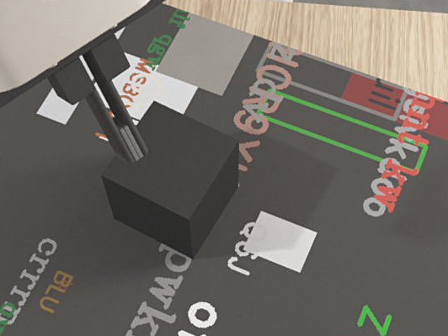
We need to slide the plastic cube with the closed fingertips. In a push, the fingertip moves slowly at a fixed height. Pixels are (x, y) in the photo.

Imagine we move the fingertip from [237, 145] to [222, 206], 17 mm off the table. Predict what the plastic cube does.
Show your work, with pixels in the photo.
In the photo, it goes mostly down.
The center of mass is at [173, 181]. Projected to the push's height, it's at [175, 191].
The push's line passes right of the center of mass.
Pushing down, right of the center of mass, turns it clockwise.
Answer: It slides, and turns clockwise by about 20° (seen from above).
